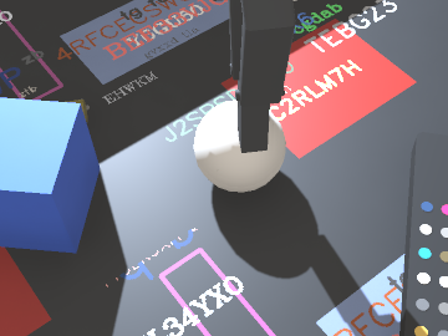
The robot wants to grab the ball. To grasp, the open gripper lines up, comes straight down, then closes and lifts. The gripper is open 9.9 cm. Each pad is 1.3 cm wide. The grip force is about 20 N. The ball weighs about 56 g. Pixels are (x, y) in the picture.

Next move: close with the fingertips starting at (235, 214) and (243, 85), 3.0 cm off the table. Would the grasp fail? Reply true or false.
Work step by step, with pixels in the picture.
Way in: clear.
The fingers overlap it by 2.6 cm from their tips.
Width at the pads: 5.5 cm
Once gripped, the pads press on it about 10° from head-on.
Weight: about 56 g
Center of mass: (239, 146), 0.1 cm horizontally from the middle of where it's gripped
The pads can hold that.
Answer: false
